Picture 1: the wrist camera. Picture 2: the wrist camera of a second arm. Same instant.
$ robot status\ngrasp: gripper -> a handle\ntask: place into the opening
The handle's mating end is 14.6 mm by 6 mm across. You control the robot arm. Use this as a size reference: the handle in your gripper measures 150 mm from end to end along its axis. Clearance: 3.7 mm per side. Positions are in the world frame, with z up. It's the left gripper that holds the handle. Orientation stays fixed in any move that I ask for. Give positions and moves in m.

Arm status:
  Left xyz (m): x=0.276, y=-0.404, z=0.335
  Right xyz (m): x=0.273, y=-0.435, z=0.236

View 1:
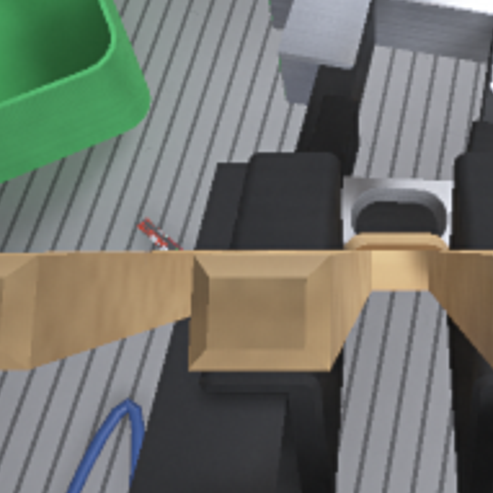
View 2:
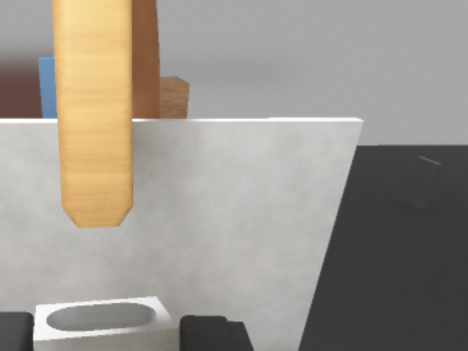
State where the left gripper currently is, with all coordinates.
x=0.276, y=-0.404, z=0.335

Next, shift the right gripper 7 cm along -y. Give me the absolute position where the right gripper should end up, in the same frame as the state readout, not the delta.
x=0.273, y=-0.505, z=0.236
